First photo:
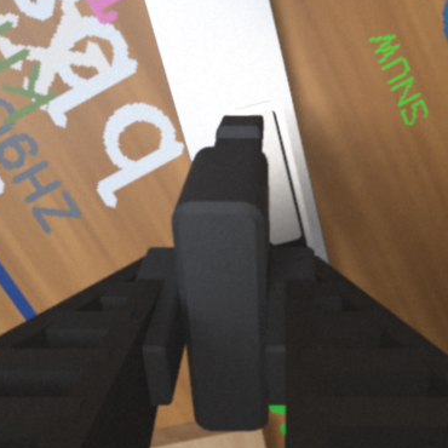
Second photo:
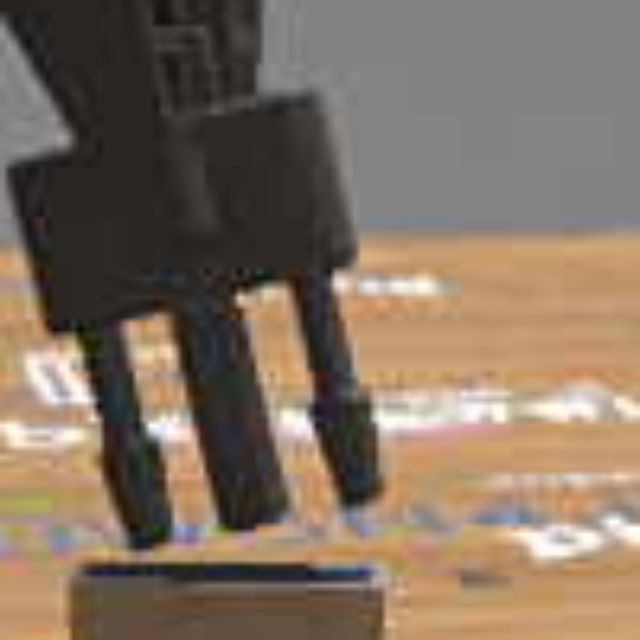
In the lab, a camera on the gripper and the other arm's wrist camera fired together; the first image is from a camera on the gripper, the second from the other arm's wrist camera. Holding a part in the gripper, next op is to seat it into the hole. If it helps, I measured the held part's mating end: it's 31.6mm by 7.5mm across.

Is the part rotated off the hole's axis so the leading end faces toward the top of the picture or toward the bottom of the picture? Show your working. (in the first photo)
Leading end at [246, 189]
30 mm back along its center line: [234, 271]
If it were straight, that would be at [244, 219]
The difference has a component of 53.6 px toward the bottom of the picture
At about 6.76 px/mm, that's 53.6 / 6.76 = 7.9 mm
Its back end leans asin(7.9 / 30) = 15° that way, so its leading end points toward the top of the picture
Answer: Up
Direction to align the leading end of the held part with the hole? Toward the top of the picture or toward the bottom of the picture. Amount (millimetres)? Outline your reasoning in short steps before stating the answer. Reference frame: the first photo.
Leading end at [246, 189], hole at [275, 194]
Gap along the axis ≈ 4.1 mm
Pushed straight in, it lands at [246, 186]
Its miss has a component of 8.6 px toward the top of the picture
Scale that way ≈ 5.07 px/mm
Offset = 8.6 / 5.07 = 1.7 mm
Answer: 1.7 mm down
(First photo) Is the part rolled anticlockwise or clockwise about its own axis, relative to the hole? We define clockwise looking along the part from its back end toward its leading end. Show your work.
Across its leading end, its midline runs from [226, 189] to [265, 189]
Matched to the hole, that would run from [227, 193] to [265, 185]
So it's rolled about 13° clockwise
Answer: Clockwise
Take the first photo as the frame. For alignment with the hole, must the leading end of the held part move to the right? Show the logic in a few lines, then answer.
Leading end at [246, 189], hole at [275, 194]
Gap along the axis ≈ 4.1 mm
Pushed straight in, it lands at [246, 186]
Its miss has a component of 28.9 px to the left
Scale that way ≈ 5.07 px/mm
Offset = 28.9 / 5.07 = 5.7 mm
Answer: Yes
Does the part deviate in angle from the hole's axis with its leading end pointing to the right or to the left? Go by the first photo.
Right
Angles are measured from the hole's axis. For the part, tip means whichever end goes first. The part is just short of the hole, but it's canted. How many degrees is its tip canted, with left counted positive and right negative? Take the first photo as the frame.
-3°
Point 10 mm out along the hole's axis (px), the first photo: [277, 202]
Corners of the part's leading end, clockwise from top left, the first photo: [221, 114], [264, 114], [267, 254], [230, 254]
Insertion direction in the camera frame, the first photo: [-0.06, -0.29, 0.95]
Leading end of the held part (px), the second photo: [257, 526]
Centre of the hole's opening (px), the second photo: [227, 572]
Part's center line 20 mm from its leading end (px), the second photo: [214, 351]
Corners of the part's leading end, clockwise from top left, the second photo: [130, 556], [151, 544], [385, 495], [368, 506]
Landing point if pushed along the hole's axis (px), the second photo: [257, 561]
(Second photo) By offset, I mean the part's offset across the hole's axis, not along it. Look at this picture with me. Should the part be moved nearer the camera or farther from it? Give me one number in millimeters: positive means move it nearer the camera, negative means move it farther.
+4.9 mm
